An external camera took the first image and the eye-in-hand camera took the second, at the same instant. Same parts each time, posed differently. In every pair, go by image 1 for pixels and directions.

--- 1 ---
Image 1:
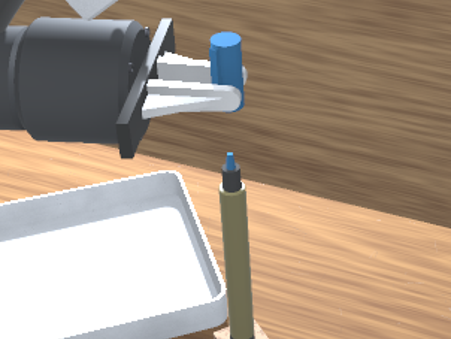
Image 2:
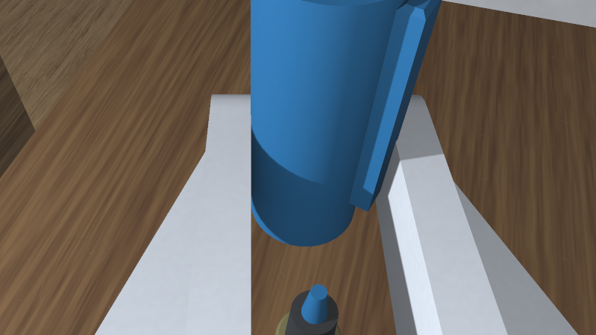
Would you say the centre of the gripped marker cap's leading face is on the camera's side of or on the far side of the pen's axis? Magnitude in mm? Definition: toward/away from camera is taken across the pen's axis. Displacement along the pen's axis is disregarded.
far side, 4.5 mm

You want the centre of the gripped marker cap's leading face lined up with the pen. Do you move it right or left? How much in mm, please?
left, 1.6 mm

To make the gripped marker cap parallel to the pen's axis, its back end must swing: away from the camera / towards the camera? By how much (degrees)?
0 degrees

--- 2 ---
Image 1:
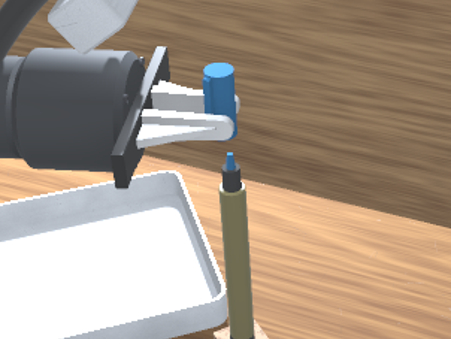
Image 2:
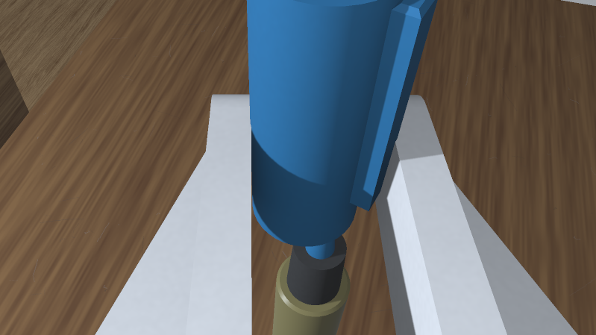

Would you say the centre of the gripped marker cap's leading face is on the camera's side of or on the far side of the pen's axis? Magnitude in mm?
far side, 4.8 mm

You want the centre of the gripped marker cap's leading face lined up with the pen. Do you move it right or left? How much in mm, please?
right, 2.6 mm

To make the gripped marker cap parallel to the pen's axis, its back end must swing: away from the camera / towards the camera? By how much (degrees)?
towards, 1 degree

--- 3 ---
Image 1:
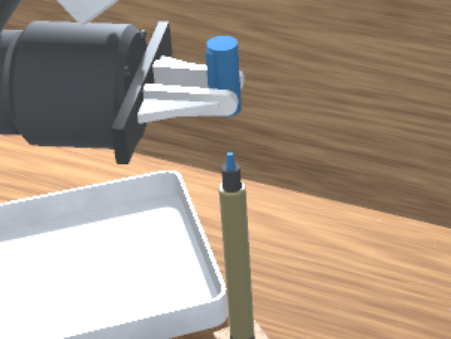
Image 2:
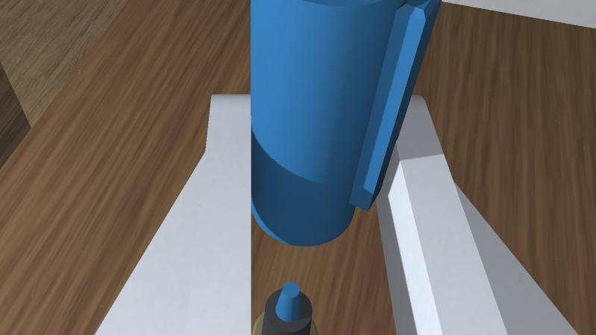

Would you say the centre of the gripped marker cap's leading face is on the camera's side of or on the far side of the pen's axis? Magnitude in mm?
0.0 mm

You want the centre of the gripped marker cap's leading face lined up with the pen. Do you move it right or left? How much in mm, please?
0.0 mm

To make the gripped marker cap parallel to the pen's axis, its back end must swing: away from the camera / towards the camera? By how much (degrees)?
0 degrees
